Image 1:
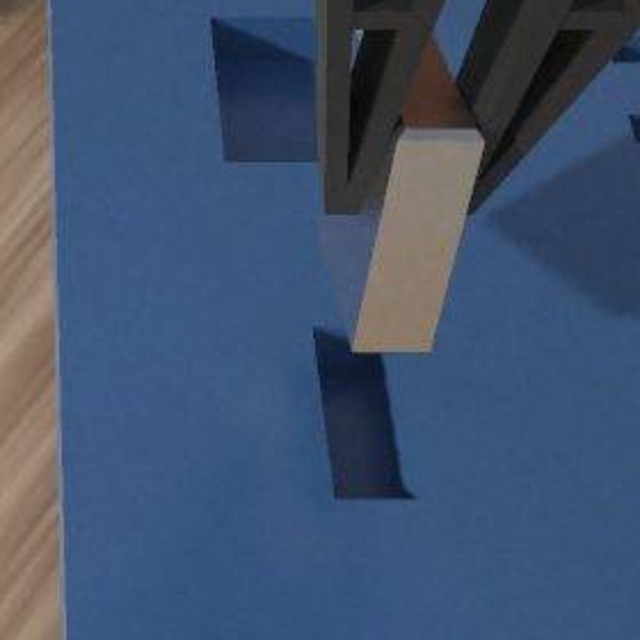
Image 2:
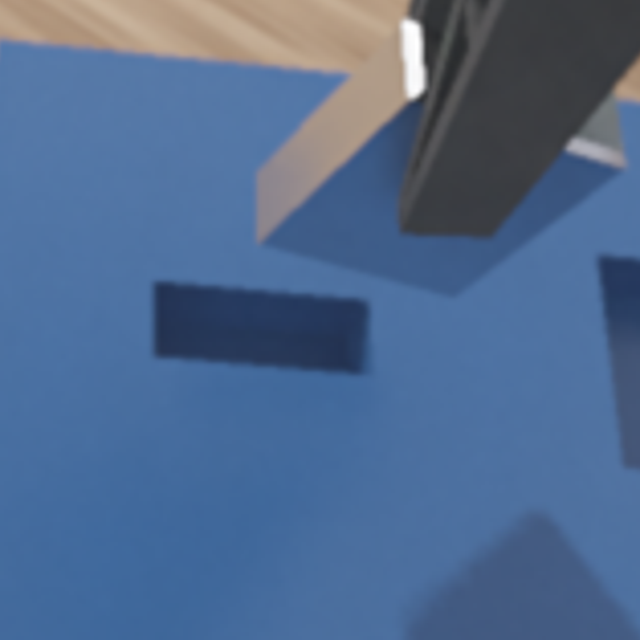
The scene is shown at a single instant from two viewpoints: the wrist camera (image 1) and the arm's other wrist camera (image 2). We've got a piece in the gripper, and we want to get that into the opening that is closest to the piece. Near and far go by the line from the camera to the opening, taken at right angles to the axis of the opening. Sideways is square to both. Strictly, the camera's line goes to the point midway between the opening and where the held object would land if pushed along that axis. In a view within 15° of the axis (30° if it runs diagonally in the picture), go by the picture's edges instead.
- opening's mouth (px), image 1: (363, 410)
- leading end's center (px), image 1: (369, 294)
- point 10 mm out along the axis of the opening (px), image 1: (385, 353)
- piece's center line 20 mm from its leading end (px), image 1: (411, 105)
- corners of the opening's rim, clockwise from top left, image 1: (312, 327), (390, 327), (419, 499), (334, 499)
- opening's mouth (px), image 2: (262, 327)
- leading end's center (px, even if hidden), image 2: (351, 240)
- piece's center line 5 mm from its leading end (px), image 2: (385, 211)
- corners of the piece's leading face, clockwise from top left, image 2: (259, 186), (438, 237), (442, 293), (260, 242)
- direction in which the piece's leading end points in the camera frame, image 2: [-0.38, 0.37, 0.85]
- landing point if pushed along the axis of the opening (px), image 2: (312, 317)
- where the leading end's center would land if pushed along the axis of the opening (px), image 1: (342, 371)

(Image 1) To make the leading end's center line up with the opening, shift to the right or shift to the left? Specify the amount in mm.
right, 3 mm

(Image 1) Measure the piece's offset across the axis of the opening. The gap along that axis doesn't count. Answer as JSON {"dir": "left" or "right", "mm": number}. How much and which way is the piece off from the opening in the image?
{"dir": "left", "mm": 3}

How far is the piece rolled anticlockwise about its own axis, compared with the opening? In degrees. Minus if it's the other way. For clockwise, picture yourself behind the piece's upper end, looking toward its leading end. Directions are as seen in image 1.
0

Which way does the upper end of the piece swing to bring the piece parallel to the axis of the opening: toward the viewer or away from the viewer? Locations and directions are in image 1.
toward

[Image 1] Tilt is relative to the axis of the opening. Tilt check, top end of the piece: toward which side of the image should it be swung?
Right

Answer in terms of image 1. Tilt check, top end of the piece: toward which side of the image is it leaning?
Left

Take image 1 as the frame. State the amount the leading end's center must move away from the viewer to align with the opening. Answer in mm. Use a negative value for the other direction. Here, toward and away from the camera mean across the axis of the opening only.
-4

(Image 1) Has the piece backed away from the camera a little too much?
Yes
